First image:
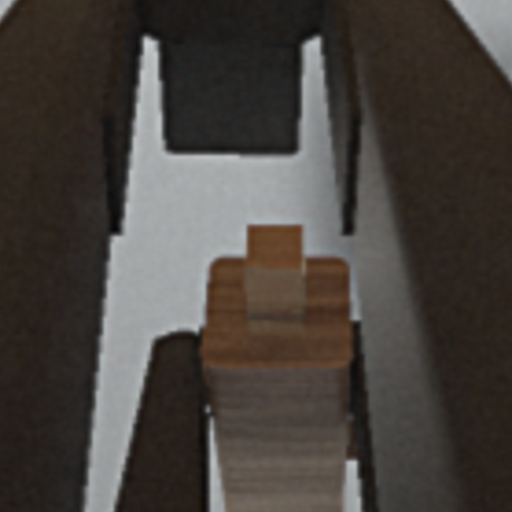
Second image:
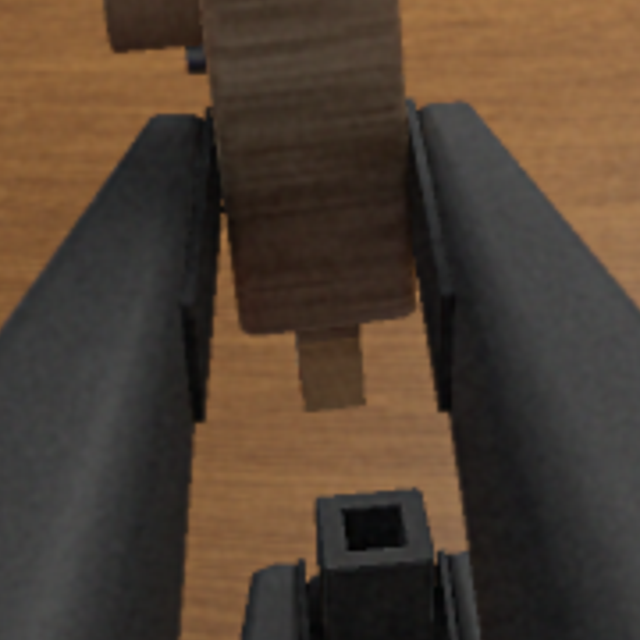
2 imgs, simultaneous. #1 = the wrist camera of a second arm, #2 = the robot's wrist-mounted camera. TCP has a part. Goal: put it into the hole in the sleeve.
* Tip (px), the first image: (274, 245)
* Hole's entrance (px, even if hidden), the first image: (233, 109)
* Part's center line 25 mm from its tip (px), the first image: (279, 357)
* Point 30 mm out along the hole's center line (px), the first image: (234, 287)
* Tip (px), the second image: (331, 392)
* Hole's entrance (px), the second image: (373, 527)
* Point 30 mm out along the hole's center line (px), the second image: (372, 324)
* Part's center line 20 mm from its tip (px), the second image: (316, 228)
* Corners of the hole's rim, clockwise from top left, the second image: (341, 509), (398, 504), (406, 544), (347, 550)
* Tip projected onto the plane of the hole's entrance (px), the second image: (336, 531)
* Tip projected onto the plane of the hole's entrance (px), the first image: (278, 111)
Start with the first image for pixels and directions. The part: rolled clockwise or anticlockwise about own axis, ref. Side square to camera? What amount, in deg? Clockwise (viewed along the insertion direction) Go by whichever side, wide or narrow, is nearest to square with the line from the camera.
4 deg anticlockwise
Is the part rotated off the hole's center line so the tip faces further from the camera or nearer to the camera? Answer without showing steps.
Nearer
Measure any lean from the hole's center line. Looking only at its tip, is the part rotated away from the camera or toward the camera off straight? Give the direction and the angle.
Toward the camera, 2°
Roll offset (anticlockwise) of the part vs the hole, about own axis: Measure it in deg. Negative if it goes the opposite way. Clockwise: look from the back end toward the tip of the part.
+1
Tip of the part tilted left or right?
Left
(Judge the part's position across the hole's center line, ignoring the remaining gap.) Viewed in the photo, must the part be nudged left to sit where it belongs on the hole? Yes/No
Yes
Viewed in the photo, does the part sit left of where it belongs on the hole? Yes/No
No
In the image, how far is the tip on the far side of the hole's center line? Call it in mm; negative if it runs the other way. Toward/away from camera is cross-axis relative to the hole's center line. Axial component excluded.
-0.2
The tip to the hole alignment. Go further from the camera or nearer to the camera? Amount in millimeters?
0.2 mm further
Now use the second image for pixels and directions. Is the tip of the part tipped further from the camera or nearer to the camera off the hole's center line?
Nearer
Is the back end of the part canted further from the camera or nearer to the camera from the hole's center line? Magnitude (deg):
2 deg further
